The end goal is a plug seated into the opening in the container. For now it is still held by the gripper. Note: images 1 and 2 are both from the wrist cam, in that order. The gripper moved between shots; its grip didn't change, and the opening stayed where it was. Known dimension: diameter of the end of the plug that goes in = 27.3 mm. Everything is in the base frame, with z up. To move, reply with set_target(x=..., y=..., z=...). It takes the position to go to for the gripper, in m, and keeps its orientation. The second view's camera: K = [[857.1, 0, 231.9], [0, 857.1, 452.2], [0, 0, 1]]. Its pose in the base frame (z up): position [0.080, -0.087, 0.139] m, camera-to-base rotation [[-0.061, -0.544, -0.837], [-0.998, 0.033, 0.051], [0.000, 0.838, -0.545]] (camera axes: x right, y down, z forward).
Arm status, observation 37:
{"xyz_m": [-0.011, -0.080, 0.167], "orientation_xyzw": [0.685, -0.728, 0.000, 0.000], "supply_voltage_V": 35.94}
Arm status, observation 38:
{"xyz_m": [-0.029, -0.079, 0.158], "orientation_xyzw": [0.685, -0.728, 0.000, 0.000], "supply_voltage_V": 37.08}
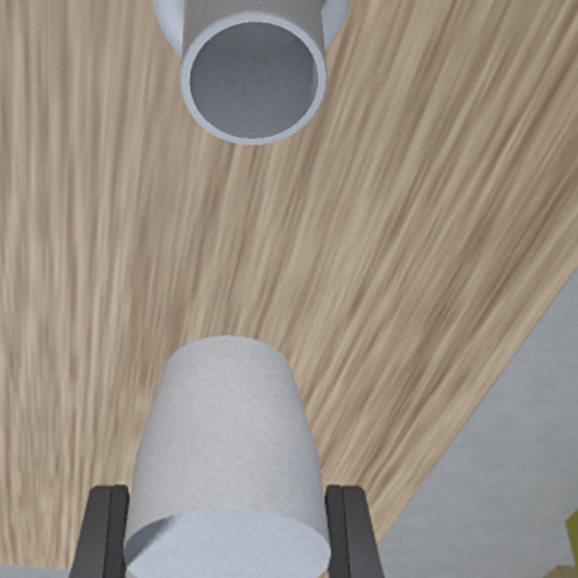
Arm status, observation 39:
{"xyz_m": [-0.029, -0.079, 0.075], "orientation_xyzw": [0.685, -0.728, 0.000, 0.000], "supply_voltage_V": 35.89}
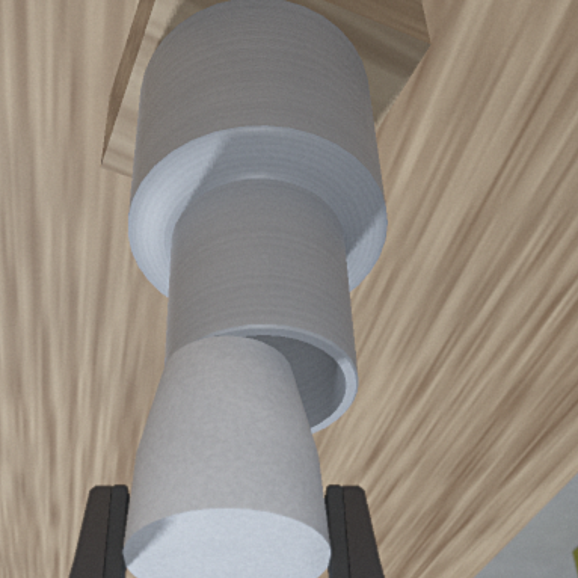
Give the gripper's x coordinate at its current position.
-0.029
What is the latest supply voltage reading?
35.89 V
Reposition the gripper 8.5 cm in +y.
set_target(x=-0.029, y=0.006, z=0.075)
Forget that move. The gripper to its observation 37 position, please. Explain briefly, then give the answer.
Now at [-0.029, -0.079, 0.075]
Move by [0.018, -0.001, 0.092]
x: -0.029 + 0.018 = -0.011
y: -0.079 - 0.001 = -0.080
z: 0.075 + 0.092 = 0.167
So: set_target(x=-0.011, y=-0.080, z=0.167)
